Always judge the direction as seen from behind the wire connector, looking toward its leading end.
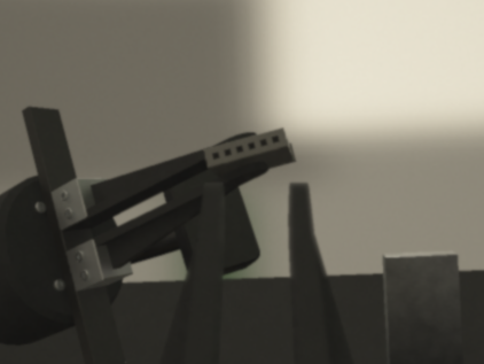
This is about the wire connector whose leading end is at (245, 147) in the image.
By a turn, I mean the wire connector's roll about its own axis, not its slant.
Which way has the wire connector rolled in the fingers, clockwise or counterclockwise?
Counterclockwise
